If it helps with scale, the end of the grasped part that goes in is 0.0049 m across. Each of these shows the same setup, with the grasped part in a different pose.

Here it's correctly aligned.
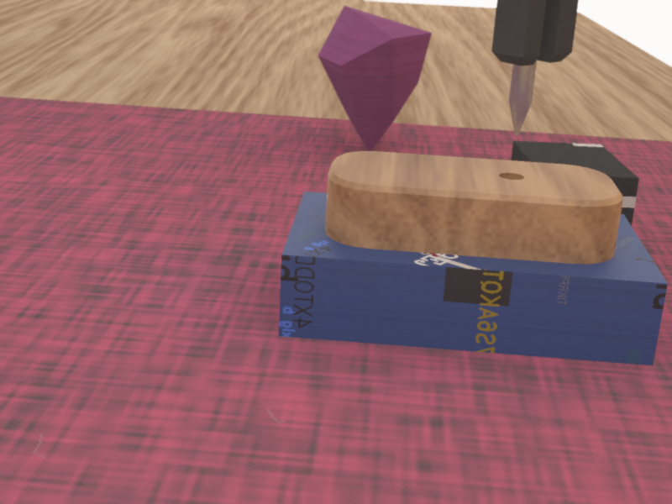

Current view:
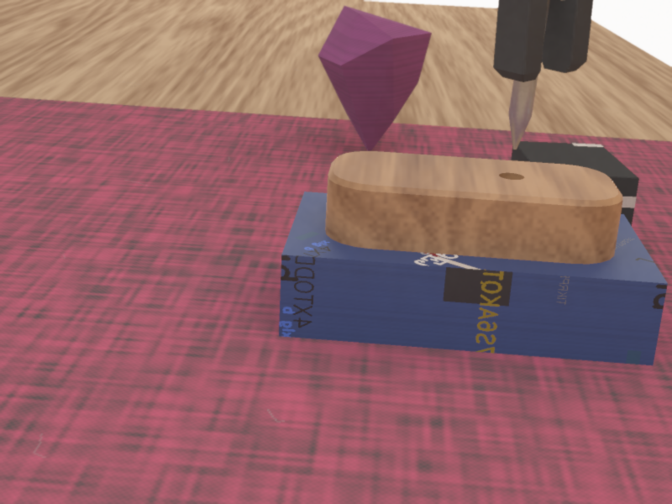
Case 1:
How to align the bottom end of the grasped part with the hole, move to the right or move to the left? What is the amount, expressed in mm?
0 mm

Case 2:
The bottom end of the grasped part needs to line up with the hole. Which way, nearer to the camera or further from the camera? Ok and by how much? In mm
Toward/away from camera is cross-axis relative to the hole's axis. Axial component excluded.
further, 2 mm

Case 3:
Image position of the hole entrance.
(511, 176)

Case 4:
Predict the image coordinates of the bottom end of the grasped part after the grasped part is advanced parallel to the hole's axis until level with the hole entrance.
(511, 178)

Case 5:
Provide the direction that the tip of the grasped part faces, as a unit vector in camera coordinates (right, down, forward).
[-0.10, 0.96, 0.28]

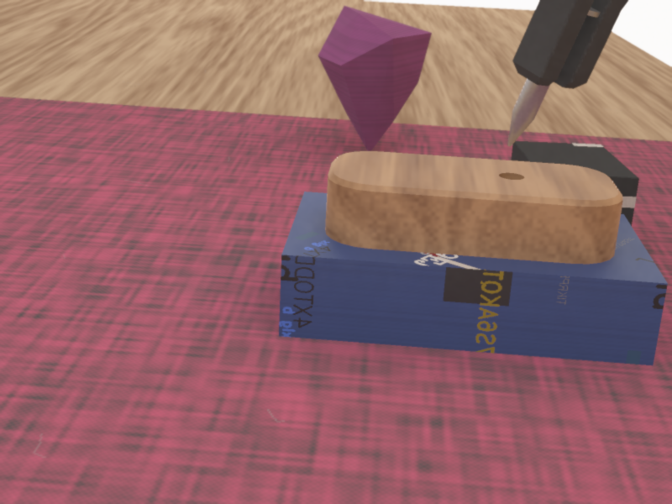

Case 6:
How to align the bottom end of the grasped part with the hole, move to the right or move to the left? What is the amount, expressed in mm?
right, 1 mm

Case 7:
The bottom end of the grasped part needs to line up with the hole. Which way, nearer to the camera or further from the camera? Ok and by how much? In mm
further, 1 mm

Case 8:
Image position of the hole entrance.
(511, 176)

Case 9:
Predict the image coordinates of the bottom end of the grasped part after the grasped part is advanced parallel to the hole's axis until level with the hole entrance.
(505, 177)

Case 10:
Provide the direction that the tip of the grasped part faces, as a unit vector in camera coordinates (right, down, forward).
[-0.34, 0.84, 0.42]

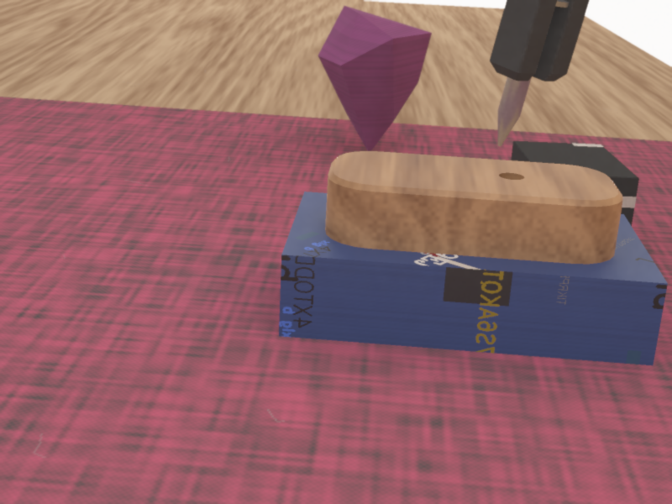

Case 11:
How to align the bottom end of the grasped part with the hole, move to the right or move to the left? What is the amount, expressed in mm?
right, 3 mm

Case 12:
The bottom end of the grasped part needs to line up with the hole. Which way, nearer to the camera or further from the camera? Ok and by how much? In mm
0 mm

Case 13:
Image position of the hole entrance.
(511, 176)

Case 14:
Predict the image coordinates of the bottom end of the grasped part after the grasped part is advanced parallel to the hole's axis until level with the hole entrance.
(496, 174)

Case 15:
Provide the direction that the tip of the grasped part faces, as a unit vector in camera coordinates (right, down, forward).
[-0.21, 0.90, 0.38]

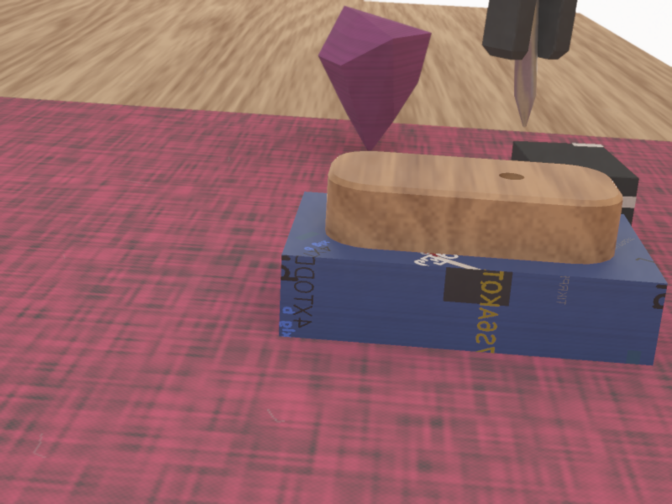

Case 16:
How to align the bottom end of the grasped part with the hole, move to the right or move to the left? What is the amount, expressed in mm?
left, 2 mm

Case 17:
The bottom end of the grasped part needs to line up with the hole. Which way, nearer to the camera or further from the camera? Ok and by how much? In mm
nearer, 11 mm

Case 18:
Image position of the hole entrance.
(511, 176)

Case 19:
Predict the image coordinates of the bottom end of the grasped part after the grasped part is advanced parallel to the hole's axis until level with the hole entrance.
(519, 164)

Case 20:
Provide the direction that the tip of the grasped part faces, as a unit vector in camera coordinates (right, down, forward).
[0.06, 0.90, 0.42]

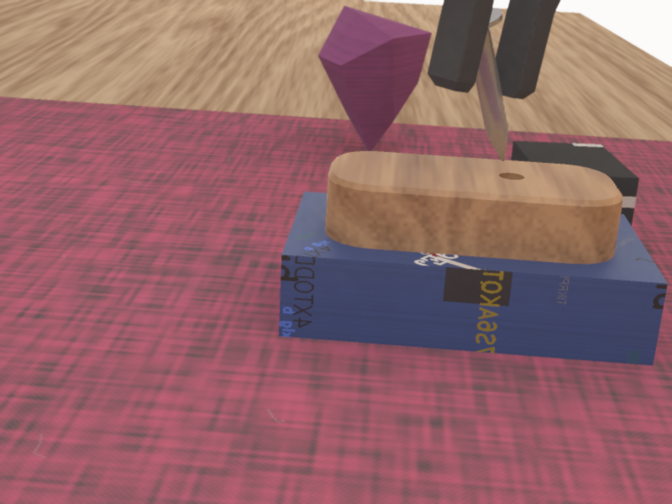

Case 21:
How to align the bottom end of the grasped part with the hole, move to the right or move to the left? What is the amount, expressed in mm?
right, 2 mm

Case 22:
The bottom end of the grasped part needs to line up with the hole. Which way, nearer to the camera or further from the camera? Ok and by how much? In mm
0 mm

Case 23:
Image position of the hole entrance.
(511, 176)

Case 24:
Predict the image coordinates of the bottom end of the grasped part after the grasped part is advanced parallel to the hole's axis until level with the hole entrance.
(501, 175)

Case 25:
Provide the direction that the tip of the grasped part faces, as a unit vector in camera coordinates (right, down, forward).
[0.26, 0.83, 0.50]

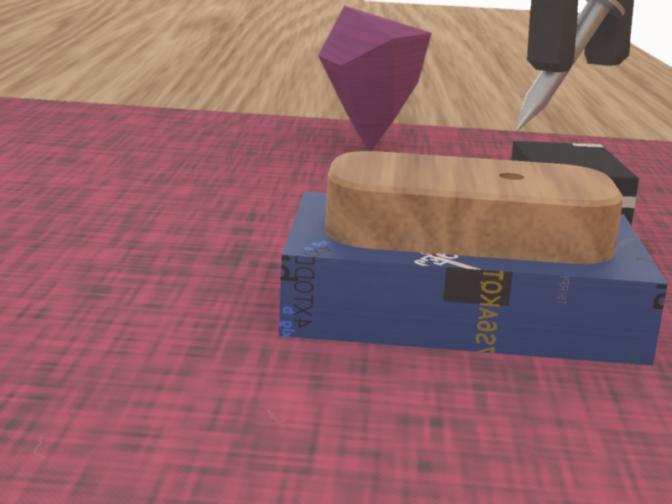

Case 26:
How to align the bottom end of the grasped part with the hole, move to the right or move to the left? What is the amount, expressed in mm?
0 mm

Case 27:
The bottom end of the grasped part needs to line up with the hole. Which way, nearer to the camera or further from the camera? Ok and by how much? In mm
0 mm

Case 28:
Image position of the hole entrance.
(511, 176)

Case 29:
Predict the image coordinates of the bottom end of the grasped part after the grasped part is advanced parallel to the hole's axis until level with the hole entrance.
(511, 176)

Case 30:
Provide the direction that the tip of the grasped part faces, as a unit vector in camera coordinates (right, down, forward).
[-0.54, 0.84, 0.08]

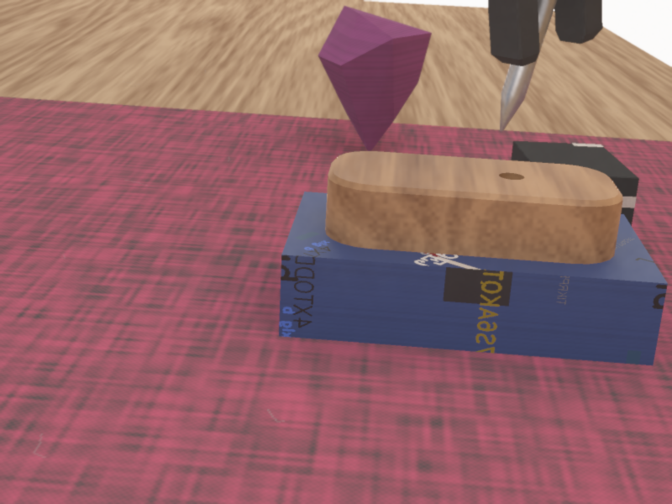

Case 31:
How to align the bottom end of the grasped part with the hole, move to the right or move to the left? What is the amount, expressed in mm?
right, 3 mm

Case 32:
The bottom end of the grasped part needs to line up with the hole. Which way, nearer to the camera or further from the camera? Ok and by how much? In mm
further, 9 mm

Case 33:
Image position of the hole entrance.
(511, 176)

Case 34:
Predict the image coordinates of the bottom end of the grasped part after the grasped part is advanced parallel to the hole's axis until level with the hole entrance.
(495, 186)

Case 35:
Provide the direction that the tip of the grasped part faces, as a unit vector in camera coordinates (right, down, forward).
[-0.28, 0.94, 0.21]
